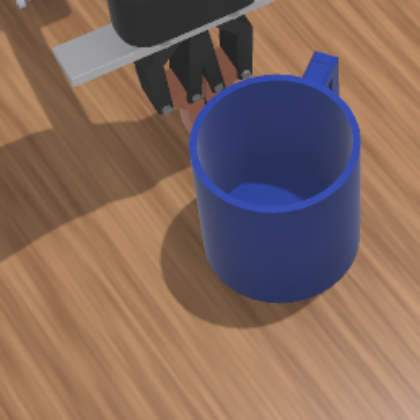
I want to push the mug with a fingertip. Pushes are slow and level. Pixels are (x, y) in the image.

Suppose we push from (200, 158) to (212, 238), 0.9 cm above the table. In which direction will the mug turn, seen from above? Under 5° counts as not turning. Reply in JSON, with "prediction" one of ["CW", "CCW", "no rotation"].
{"prediction": "CCW"}
